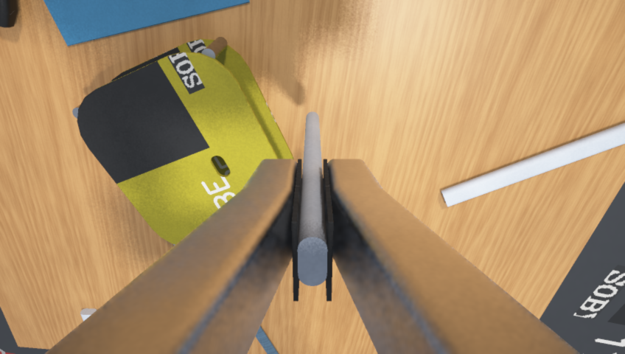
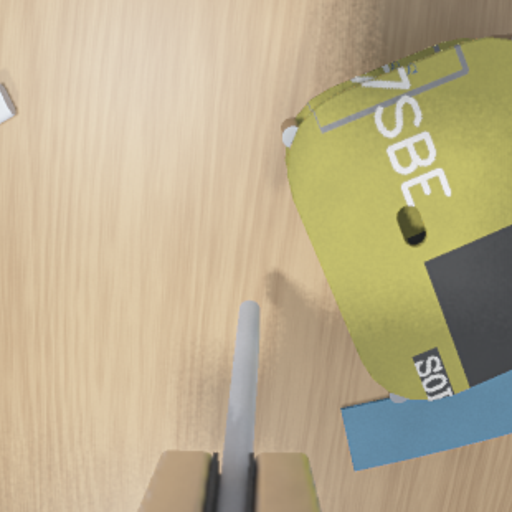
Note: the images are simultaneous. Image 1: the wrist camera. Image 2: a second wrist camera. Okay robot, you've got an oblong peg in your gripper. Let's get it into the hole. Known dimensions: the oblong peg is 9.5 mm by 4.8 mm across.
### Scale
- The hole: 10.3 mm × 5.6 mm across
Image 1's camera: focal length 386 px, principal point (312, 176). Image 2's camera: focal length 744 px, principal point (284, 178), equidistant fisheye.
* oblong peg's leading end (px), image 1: (312, 124)
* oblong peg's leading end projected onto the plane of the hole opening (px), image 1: (312, 120)
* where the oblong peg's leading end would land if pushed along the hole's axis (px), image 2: (250, 312)
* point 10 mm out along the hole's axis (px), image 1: (214, 179)
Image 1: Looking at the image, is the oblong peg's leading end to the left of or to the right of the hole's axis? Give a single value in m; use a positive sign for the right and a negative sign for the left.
0.030
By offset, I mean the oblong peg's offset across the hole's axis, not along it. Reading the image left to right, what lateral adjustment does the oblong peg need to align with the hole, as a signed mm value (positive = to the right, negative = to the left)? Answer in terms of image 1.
-30 mm
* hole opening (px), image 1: (220, 166)
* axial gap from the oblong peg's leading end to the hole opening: 0.004 m
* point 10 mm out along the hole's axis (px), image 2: (420, 237)
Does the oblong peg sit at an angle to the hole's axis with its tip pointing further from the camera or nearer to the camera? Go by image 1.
further
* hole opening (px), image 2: (412, 226)
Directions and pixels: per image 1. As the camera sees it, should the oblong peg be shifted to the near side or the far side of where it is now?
the far side
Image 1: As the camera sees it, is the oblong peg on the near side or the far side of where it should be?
the near side
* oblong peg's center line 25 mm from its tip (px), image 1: (312, 145)
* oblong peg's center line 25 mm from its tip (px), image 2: (244, 378)
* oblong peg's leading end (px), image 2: (249, 318)
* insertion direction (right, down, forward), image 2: [-0.02, -0.17, 0.98]
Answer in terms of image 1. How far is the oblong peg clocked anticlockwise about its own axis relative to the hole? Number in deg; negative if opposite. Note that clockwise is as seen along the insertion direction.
-23
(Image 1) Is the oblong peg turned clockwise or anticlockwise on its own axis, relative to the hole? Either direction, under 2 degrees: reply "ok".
clockwise
